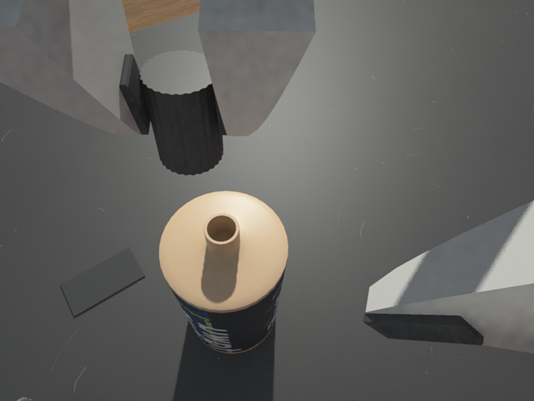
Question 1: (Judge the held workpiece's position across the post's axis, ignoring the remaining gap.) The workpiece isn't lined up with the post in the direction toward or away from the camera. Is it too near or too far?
Too far
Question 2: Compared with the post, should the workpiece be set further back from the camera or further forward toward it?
Further forward
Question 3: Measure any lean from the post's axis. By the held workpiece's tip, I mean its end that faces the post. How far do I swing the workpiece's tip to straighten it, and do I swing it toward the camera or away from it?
8.6°, away from the camera
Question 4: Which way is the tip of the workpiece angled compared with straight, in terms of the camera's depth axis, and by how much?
Toward the camera, 8.6°
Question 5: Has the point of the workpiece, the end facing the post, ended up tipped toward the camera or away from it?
Toward the camera
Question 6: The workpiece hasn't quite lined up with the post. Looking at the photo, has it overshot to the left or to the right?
It has overshot to the left.
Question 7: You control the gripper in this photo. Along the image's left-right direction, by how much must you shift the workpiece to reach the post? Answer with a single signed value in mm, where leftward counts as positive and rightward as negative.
-4.2 mm
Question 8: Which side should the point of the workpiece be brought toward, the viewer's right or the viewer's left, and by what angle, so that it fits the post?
The viewer's right, 2.3°
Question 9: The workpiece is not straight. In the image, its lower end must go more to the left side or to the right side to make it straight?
right
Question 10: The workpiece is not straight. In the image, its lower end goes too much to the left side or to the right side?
left
